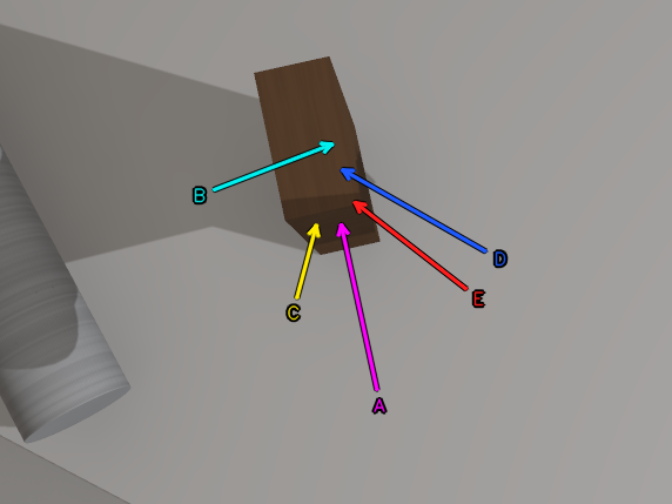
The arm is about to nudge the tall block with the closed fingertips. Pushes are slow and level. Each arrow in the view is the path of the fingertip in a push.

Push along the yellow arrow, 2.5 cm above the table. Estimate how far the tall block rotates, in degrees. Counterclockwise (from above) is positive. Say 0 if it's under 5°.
0
